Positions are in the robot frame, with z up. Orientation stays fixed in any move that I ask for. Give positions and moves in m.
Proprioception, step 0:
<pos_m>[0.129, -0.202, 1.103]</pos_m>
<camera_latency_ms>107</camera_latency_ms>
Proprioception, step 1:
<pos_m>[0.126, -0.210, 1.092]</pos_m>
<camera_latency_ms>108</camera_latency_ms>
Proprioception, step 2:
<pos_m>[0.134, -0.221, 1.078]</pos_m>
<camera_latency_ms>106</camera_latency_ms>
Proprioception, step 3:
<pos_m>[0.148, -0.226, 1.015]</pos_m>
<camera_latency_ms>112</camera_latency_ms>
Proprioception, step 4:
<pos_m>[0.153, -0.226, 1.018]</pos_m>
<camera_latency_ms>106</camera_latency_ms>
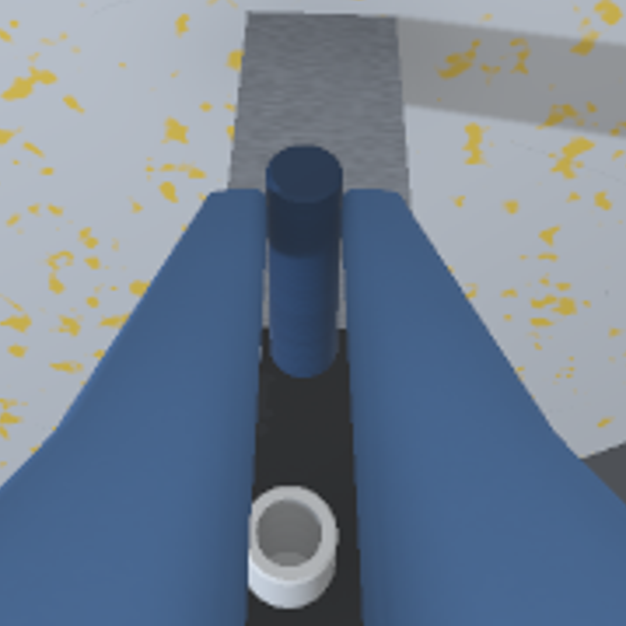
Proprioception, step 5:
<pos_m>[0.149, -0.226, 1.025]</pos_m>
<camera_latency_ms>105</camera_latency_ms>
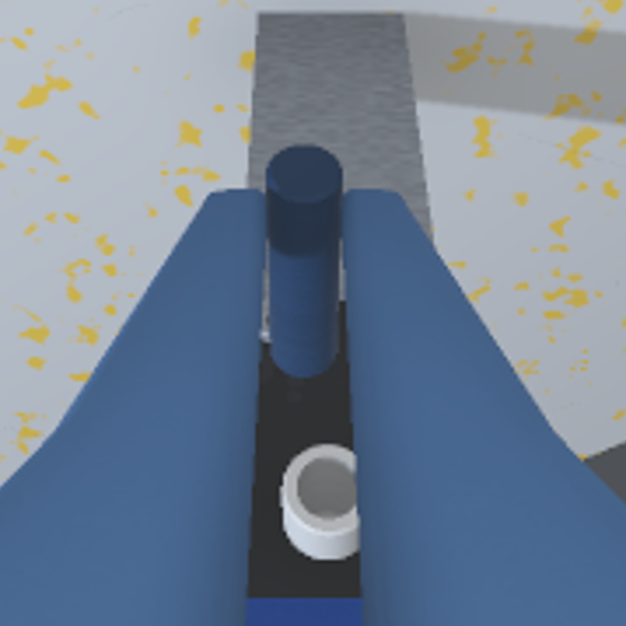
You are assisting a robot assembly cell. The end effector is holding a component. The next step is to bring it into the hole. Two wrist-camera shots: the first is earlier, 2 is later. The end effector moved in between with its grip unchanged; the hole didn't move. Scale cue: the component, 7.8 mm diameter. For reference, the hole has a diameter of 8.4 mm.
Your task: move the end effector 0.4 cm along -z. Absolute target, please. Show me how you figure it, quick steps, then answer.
Now at [0.149, -0.226, 1.025]
Move by [0.000, 0.000, -0.004]
x: 0.149 + 0.000 = 0.149
y: -0.226 + 0.000 = -0.226
z: 1.025 - 0.004 = 1.021
Answer: [0.149, -0.226, 1.021]
